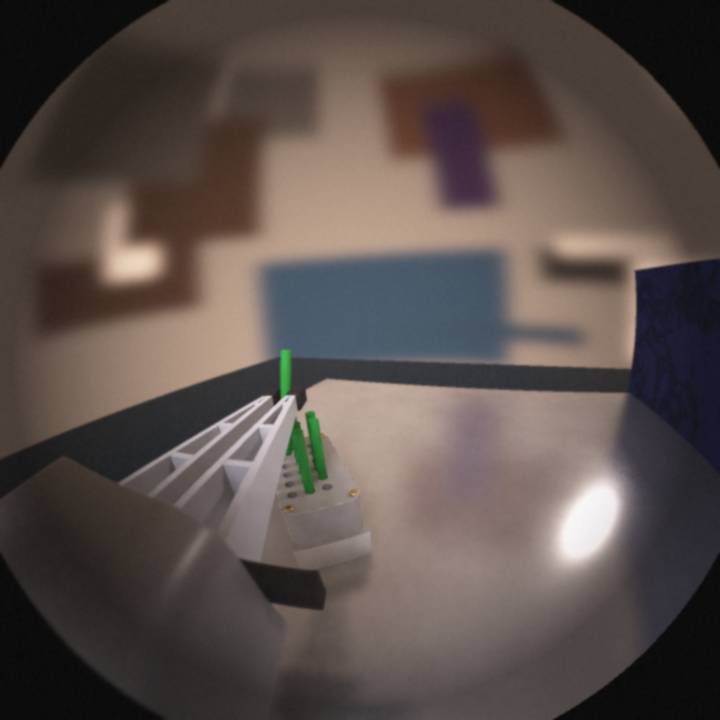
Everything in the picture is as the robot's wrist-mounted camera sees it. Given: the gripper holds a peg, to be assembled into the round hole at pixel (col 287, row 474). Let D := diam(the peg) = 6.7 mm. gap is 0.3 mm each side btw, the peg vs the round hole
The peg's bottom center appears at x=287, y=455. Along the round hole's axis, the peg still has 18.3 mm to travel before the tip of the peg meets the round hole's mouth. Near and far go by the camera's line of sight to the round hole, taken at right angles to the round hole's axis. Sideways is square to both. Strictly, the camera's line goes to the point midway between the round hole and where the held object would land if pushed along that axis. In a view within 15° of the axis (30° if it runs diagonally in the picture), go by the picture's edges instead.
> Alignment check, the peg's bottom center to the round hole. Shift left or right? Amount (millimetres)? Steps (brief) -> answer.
Bottom at x=287, y=455, round hole at x=287, y=474
Gap along the axis ≈ 18.3 mm
Pushed straight in, it lands at x=292, y=475
Its miss has a component of 4.4 px right
Scale that way ≈ 1.34 px/mm
Offset = 4.4 / 1.34 = 3.3 mm
Final answer: left, 3.3 mm
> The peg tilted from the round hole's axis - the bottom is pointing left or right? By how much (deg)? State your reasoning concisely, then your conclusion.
Bottom at x=287, y=455
50 mm back along its center line: x=285, y=385
If it were straight, that would be at x=274, y=387
The difference has a component of 11.5 px right
At about 1.54 px/mm, that's 11.5 / 1.54 = 7.5 mm
Its tail end leans asin(7.5 / 50) = 9° that way, so its bottom points left
Final answer: left, 9 degrees
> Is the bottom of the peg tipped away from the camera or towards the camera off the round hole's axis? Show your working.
If it were straight, the peg would be seen about 59° from end-on
It's seen about 63° from end-on
Its tail end leans 63 - 59 = 4° away from the camera, so its bottom points towards the camera
Final answer: towards
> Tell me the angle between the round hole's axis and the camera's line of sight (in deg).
54 degrees
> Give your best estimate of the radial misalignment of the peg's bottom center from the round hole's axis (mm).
4.2 mm
